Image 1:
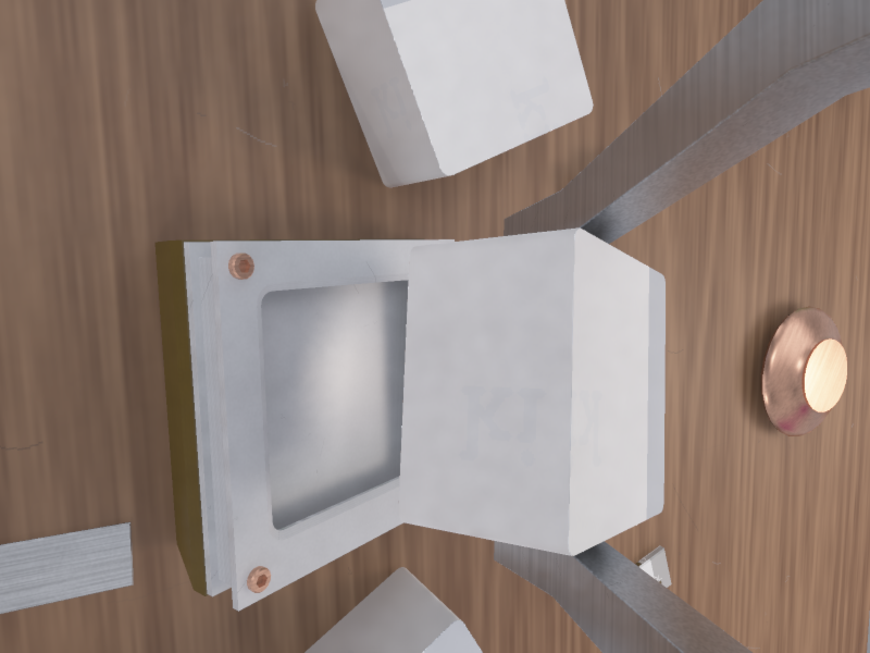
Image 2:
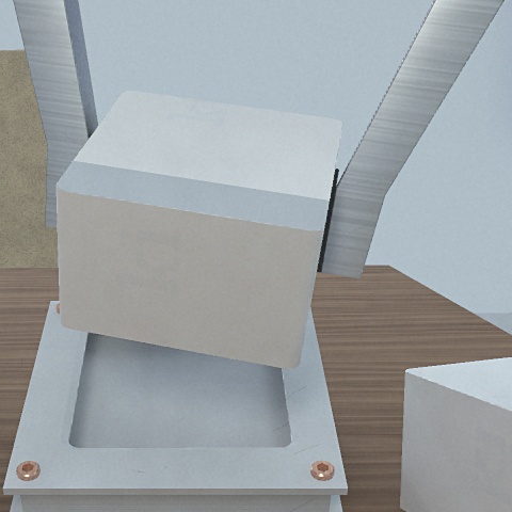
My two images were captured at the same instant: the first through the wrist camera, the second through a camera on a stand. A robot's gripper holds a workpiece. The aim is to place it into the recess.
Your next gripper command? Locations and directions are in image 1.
Swing the workpiece's back end 5° toward the bottom of the picture, pivoting on its leading end. Twist it 12° counterclockwise, as seen from its back end. Shift the workpiece 6.9 mm toward the bottom of the picture and 3.9 mm to the near side. Then slide it straight in.
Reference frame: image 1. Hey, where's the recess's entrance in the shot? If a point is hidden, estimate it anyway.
[358, 393]
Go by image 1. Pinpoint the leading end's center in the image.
[476, 384]
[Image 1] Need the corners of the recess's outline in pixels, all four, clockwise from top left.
[263, 292], [423, 278], [427, 467], [276, 535]
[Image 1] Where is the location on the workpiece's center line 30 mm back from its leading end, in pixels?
[594, 389]
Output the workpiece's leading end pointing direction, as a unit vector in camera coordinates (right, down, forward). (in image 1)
[-0.82, 0.02, 0.57]
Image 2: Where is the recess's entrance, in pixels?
[180, 375]
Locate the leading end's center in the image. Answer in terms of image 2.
[199, 281]
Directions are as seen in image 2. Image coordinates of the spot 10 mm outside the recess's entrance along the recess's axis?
[180, 347]
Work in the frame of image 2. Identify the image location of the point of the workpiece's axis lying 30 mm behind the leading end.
[208, 177]
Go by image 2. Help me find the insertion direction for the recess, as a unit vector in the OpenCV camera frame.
[0.02, 0.83, 0.55]
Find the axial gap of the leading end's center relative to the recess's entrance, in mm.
34.9 mm
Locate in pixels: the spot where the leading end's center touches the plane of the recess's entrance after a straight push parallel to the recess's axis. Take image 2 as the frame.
[200, 388]
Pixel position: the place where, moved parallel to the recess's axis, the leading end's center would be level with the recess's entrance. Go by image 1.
[371, 369]
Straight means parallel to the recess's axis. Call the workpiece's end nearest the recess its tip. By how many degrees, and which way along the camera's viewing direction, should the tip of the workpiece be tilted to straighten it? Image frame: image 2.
3° toward the camera
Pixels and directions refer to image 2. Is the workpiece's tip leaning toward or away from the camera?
It's leaning away from the camera.
